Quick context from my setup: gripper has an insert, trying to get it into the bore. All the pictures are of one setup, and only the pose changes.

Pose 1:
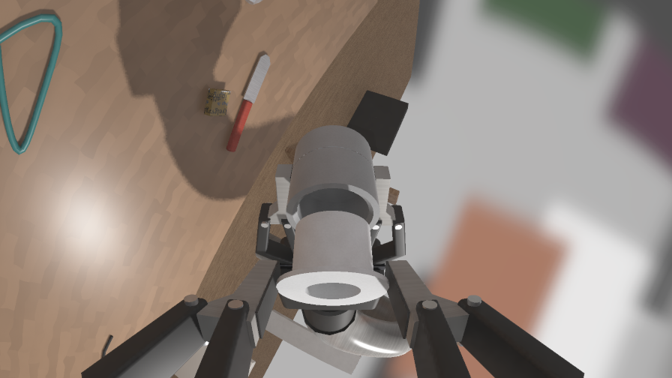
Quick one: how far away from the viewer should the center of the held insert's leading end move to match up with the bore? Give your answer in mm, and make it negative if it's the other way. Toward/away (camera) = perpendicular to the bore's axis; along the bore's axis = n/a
-0.2
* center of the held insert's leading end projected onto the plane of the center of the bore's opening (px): [332, 216]
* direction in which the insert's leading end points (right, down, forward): [-0.01, -0.78, 0.63]

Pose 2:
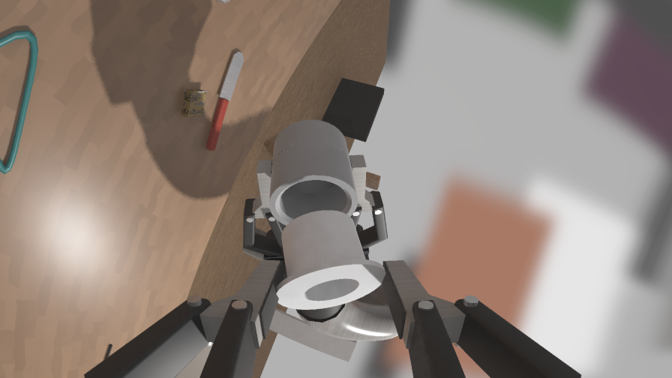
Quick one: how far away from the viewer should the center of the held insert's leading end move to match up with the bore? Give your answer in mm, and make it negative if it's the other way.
2.1
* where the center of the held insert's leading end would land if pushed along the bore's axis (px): [316, 203]
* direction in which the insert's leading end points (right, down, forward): [-0.23, -0.73, 0.64]

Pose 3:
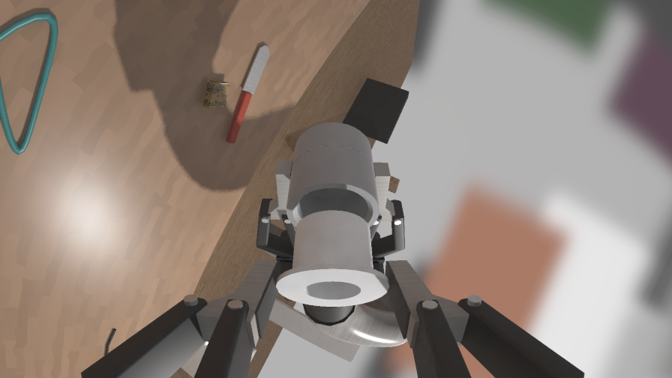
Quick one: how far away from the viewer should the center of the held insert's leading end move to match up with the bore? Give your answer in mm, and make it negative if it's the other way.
0.0
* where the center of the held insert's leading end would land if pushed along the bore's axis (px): [332, 214]
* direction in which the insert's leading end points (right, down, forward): [0.00, -0.76, 0.65]

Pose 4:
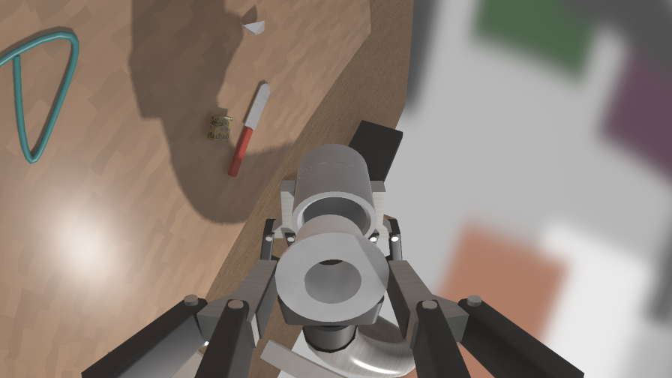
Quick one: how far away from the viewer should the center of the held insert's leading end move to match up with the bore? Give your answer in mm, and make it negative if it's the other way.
0.0
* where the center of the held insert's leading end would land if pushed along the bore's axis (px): [329, 224]
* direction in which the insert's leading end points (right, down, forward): [-0.07, -0.33, 0.94]

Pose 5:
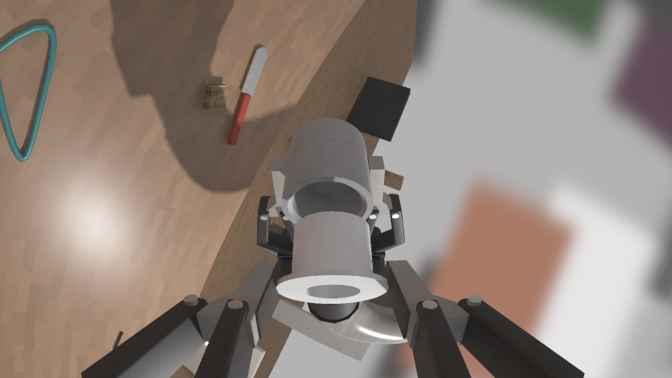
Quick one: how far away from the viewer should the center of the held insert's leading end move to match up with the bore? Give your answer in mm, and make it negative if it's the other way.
0.8
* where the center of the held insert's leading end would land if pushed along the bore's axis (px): [331, 207]
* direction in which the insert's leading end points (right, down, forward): [-0.02, -0.81, 0.59]

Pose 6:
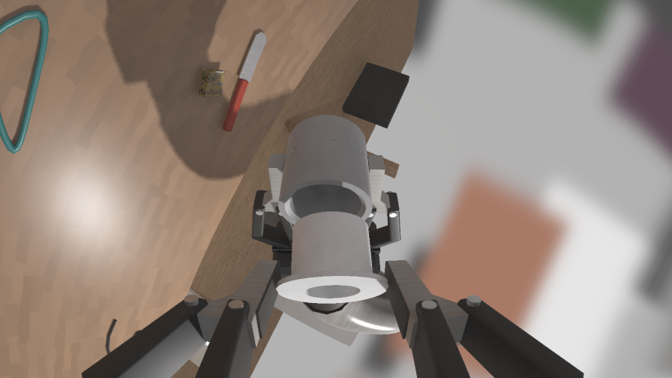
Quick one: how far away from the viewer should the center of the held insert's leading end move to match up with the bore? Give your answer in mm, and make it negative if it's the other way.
0.0
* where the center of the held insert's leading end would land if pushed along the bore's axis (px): [330, 209]
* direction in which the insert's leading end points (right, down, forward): [-0.04, -0.81, 0.58]

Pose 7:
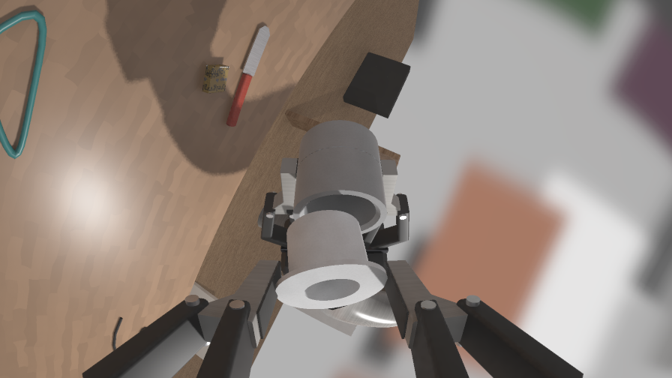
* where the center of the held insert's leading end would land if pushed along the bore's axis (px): [323, 217]
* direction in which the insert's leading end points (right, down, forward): [-0.15, -0.72, 0.68]

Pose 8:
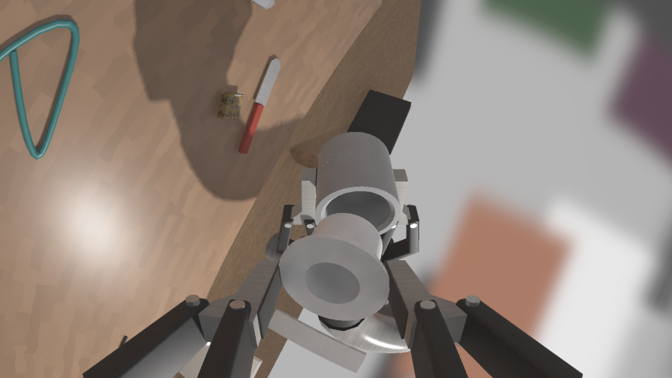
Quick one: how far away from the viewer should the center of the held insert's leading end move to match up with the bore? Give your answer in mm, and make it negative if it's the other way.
0.6
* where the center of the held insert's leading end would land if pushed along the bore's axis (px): [346, 216]
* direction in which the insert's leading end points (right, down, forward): [0.25, -0.41, 0.88]
